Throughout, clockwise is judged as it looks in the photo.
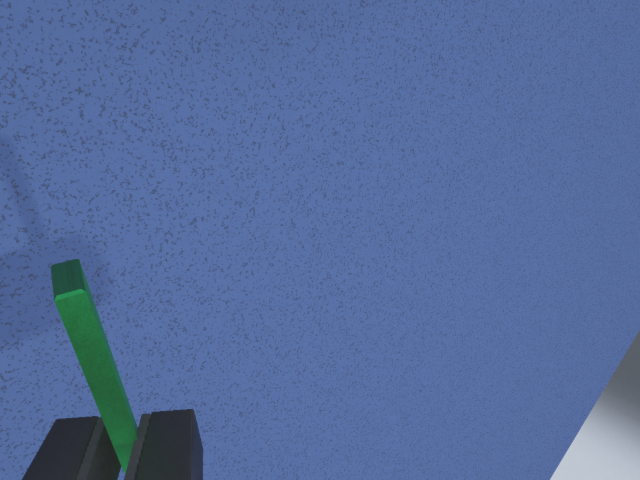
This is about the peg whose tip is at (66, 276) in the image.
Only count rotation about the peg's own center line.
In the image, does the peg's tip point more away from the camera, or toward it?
Toward
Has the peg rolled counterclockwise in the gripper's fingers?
Yes
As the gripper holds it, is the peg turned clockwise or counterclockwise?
Counterclockwise
